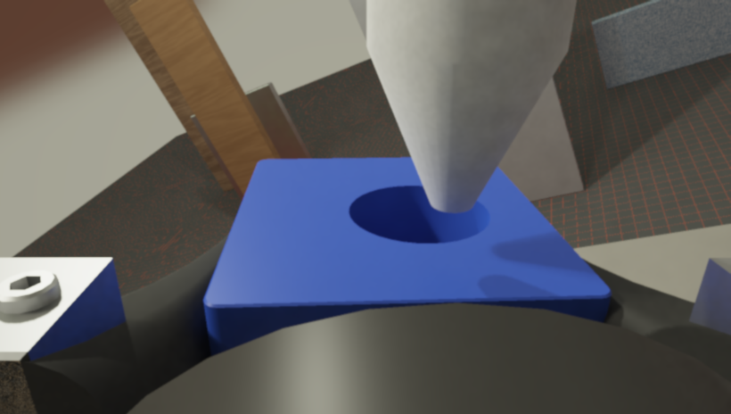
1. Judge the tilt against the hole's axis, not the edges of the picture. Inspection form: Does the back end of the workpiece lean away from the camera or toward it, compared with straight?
The back end leans 2° toward the camera.

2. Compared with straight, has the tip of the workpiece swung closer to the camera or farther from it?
farther

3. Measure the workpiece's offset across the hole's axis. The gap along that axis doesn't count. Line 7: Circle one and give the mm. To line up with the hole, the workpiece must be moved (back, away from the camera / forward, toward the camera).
Back, away from the camera, 14.8 mm

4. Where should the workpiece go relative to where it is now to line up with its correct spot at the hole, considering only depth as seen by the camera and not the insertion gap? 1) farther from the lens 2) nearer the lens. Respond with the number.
1

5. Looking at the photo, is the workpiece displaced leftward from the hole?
No

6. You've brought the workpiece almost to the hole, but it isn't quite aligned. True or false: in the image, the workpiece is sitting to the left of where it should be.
False
